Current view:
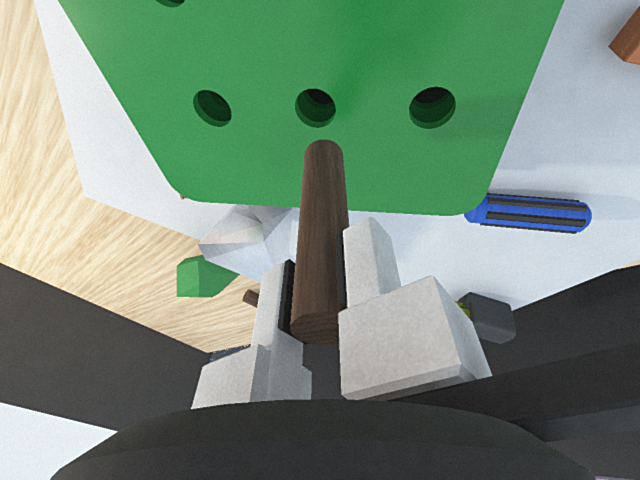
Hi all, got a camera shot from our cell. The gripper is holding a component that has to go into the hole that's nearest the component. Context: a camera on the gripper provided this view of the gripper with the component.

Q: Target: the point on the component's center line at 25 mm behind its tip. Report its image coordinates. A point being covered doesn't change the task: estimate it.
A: [323, 194]

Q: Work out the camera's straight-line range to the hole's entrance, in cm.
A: 14.6 cm

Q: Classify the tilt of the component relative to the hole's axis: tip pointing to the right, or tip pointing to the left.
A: left

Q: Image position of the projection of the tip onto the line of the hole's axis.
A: [305, 136]

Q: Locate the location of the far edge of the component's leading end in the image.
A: [318, 173]

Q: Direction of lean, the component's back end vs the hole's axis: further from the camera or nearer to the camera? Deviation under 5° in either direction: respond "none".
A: nearer

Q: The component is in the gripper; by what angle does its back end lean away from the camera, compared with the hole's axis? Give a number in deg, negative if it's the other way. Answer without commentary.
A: -8

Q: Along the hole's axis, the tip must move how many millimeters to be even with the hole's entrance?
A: 21 mm

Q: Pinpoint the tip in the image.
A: [323, 157]

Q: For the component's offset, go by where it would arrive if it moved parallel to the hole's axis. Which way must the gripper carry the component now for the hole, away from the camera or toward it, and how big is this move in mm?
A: Toward the camera, 7 mm.

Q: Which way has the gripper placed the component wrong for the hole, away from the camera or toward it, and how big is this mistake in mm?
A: Away from the camera, 7 mm.

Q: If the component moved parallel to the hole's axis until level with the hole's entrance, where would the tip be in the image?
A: [331, 129]

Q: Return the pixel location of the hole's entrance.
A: [315, 109]
